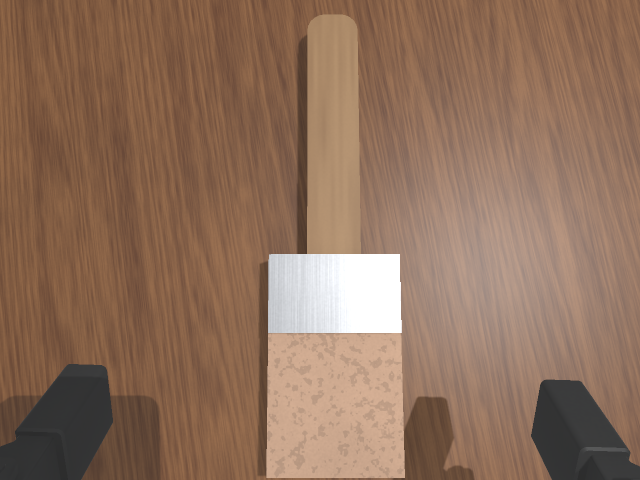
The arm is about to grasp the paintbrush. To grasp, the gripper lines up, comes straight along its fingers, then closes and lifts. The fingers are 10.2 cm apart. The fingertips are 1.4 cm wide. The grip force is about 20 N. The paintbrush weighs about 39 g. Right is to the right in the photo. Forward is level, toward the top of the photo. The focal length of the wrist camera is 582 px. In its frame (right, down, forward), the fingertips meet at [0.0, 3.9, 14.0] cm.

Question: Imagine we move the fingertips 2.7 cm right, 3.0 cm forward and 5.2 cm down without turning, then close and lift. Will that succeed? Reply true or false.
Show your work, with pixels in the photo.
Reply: Open fingertips: [250, 288] and [553, 298]
Their height above the table: 0.9 cm
Way in: clear.
The fingers overlap it by 0.9 cm from their tips.
Width at the pads: 4.3 cm
Once gripped, the pads press on it about 5° from head-on.
Weight: about 39 g
Center of mass: [333, 271]
The pads can hold that.
Answer: true

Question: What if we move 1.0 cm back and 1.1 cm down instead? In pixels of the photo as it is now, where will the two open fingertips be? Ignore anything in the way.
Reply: [124, 429] and [521, 442]

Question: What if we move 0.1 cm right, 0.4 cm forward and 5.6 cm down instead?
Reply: [175, 367] and [477, 377]

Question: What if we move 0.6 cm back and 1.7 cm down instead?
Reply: [132, 411] and [513, 424]

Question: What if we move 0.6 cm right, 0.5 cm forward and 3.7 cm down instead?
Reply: [175, 367] and [509, 378]

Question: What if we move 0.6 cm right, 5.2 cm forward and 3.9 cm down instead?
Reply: [183, 216] and [500, 225]
